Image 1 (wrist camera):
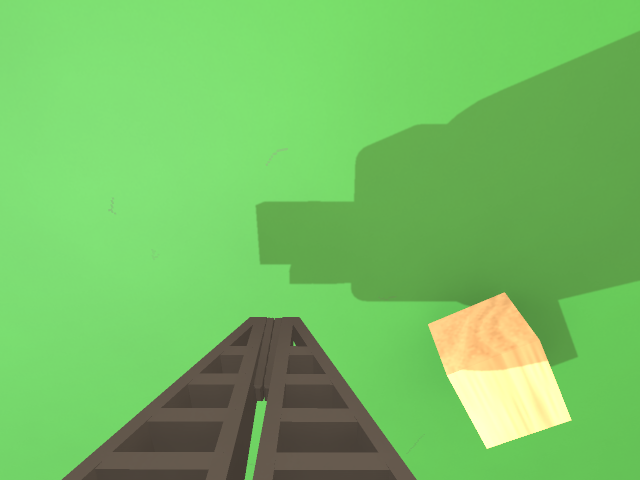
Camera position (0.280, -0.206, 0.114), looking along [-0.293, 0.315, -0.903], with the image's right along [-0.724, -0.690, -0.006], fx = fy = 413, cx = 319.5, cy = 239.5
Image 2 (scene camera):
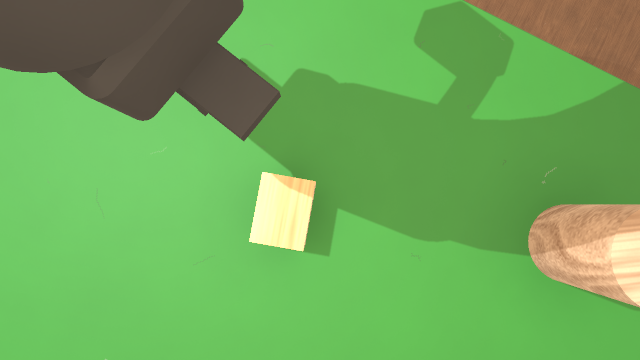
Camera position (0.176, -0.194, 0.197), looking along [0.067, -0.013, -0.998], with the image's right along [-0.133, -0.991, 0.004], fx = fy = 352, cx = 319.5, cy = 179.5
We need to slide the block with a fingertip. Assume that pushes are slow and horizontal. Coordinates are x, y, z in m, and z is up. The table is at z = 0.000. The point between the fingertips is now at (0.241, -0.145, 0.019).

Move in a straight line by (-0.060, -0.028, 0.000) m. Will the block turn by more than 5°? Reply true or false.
true

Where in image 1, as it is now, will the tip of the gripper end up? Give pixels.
(484, 381)

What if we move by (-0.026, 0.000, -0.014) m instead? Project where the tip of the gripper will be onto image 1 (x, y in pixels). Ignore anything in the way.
(339, 343)

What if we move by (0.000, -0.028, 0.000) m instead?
(345, 261)

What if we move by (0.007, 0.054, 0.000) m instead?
(147, 411)

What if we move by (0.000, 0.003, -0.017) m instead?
(274, 296)
